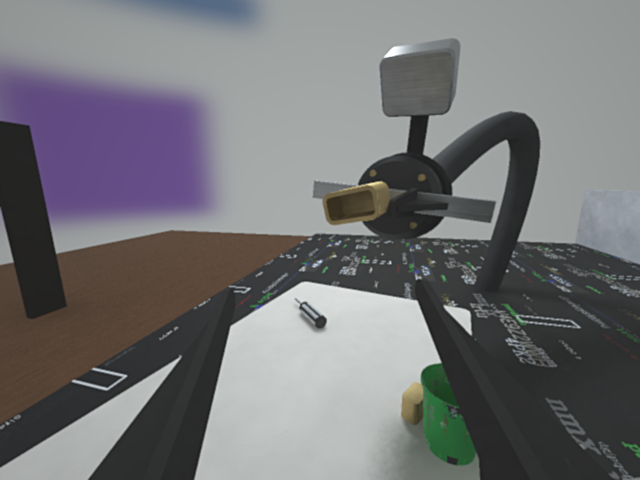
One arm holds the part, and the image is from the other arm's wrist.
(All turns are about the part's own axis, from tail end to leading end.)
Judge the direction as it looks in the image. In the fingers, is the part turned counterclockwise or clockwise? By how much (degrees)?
Counterclockwise, 18 deg

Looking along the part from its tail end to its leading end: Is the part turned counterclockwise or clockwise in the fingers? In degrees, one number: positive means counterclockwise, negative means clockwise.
-18

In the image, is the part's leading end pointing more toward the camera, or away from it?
Toward

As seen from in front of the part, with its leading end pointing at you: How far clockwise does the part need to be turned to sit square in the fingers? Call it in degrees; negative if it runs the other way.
18

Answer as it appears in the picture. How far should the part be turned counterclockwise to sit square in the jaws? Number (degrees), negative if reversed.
-18
